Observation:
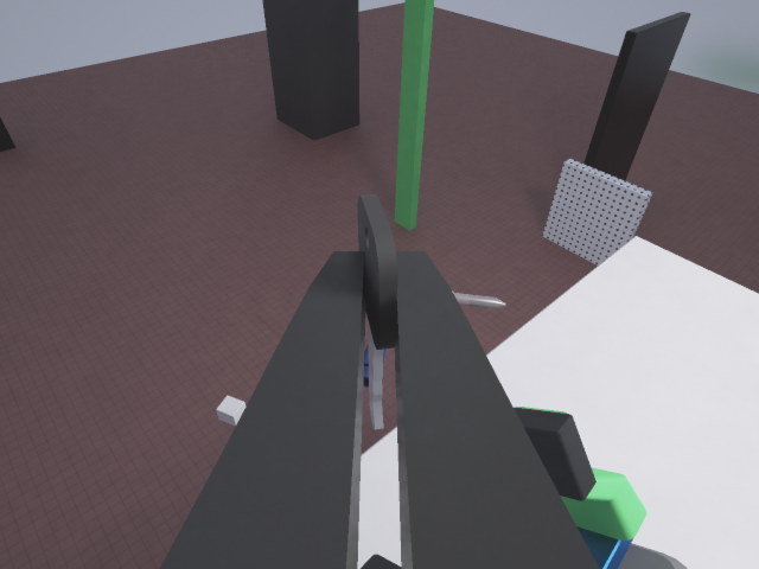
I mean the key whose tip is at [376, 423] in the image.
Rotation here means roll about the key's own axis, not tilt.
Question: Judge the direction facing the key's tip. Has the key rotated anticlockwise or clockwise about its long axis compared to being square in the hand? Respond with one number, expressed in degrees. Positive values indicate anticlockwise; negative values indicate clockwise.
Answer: -10

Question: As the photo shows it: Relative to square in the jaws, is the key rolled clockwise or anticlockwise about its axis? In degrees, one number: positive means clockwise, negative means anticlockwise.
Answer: -10

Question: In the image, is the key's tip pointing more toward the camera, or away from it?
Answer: away

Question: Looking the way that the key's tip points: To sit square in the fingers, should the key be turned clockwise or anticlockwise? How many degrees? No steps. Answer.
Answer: 10 degrees clockwise
